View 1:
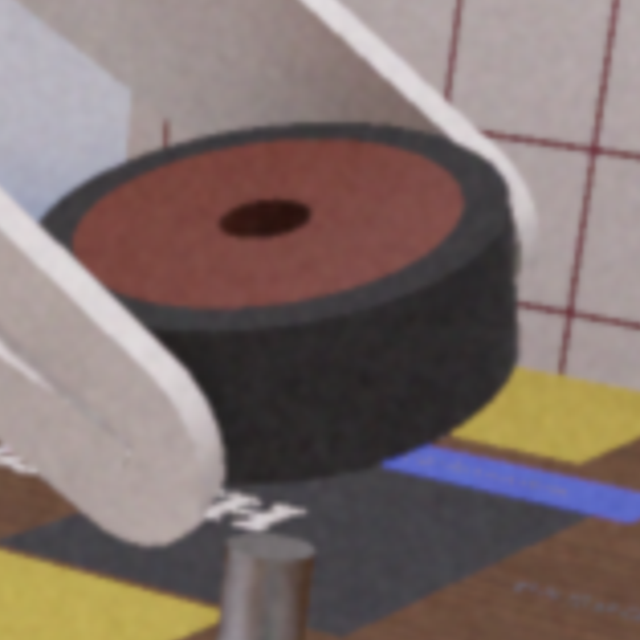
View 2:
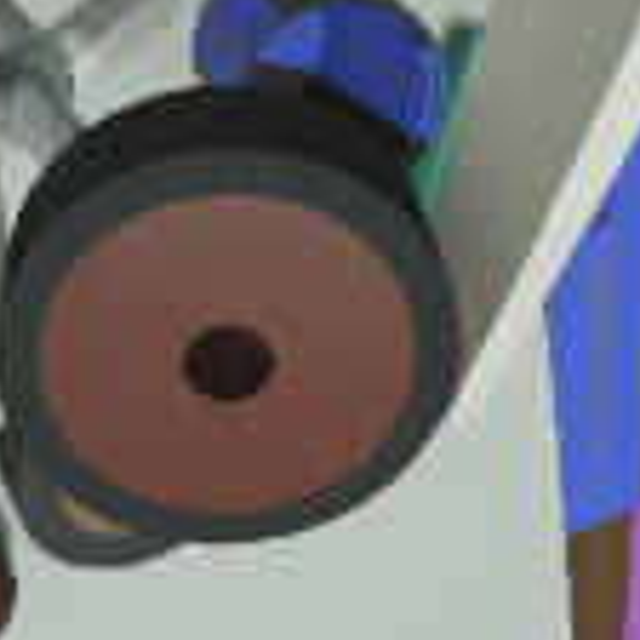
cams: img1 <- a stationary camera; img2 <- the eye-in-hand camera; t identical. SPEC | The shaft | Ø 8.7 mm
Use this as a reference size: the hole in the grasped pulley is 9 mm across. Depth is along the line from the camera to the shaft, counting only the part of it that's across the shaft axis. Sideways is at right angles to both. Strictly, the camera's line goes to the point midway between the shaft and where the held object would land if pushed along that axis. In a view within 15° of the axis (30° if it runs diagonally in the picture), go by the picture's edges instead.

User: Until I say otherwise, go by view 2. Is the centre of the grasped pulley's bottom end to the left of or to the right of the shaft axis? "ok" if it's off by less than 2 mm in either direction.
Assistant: right

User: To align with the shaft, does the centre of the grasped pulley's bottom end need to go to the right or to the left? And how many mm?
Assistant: 5.0 mm left
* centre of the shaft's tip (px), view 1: (271, 546)
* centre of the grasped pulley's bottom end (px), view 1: (282, 370)
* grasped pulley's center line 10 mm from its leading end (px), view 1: (271, 278)
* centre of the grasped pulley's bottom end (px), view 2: (221, 281)
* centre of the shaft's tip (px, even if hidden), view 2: (139, 249)
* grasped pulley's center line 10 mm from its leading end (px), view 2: (225, 330)
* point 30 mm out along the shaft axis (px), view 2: (237, 382)
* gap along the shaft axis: 16.5 mm
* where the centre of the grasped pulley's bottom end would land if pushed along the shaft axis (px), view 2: (167, 215)
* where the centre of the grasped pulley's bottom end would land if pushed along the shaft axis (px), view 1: (264, 531)

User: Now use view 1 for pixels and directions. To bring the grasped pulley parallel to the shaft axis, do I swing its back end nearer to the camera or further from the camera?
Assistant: further

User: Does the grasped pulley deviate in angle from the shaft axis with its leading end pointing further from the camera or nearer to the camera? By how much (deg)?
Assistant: 15.9° further

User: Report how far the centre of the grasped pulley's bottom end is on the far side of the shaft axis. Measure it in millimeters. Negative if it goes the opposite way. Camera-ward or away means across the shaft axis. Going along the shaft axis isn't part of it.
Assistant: 5.1

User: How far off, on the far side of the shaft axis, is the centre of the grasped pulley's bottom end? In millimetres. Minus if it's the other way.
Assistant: 5.1
